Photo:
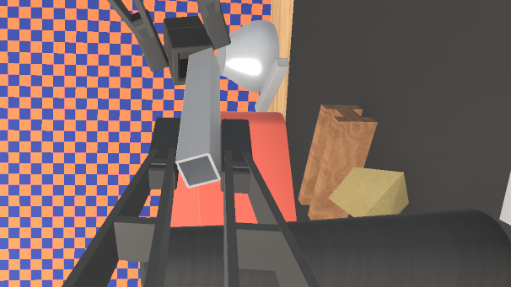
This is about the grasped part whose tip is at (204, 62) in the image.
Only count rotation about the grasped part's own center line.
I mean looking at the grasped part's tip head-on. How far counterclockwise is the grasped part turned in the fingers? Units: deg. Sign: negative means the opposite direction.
-21

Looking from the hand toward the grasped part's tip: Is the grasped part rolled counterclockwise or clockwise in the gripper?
Counterclockwise
